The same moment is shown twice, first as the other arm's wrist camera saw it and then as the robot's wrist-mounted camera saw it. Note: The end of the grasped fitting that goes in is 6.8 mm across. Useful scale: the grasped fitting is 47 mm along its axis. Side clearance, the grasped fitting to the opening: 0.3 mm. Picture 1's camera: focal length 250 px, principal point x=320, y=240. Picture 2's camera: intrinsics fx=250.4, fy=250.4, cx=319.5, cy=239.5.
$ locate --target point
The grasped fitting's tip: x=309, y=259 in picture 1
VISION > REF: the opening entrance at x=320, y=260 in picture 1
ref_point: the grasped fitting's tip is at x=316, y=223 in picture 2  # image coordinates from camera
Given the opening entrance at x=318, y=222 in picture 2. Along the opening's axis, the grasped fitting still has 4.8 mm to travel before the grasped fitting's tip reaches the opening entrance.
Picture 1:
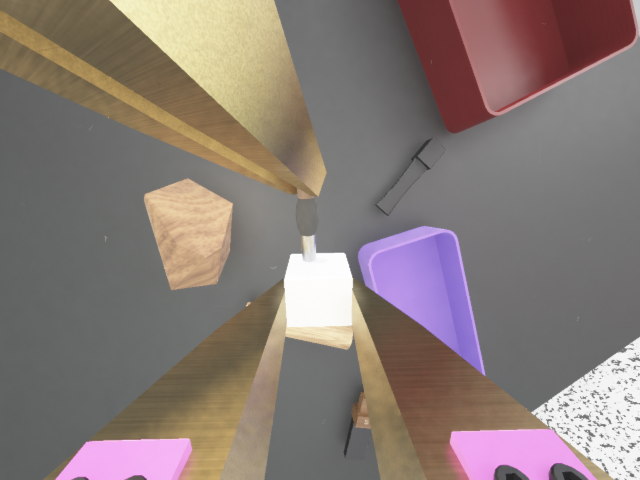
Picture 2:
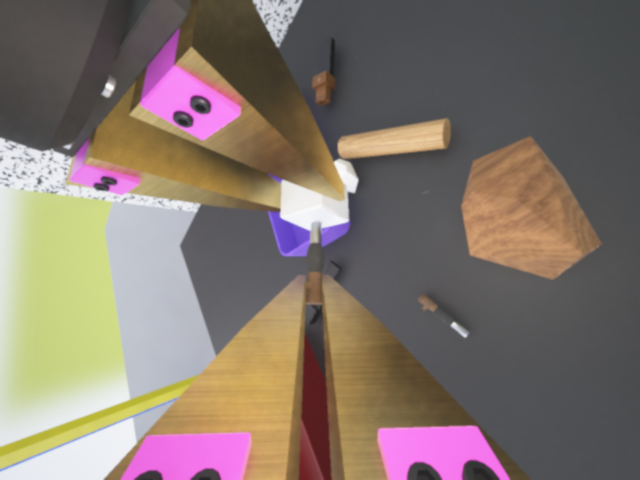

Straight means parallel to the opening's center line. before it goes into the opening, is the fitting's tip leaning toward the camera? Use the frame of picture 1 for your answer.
no
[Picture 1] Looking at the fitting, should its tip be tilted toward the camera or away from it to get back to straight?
toward
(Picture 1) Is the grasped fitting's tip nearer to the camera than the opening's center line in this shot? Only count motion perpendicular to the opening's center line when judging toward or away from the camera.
yes
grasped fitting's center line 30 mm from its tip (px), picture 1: x=306, y=198
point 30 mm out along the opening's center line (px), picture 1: x=319, y=203
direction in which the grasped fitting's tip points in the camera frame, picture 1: [0.03, 0.92, 0.39]
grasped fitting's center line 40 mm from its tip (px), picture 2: x=314, y=290
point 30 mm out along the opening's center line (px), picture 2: x=318, y=268
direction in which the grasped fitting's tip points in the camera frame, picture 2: [0.02, -0.93, 0.36]
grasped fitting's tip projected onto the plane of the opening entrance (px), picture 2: x=316, y=216
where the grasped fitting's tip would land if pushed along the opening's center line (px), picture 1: x=309, y=268
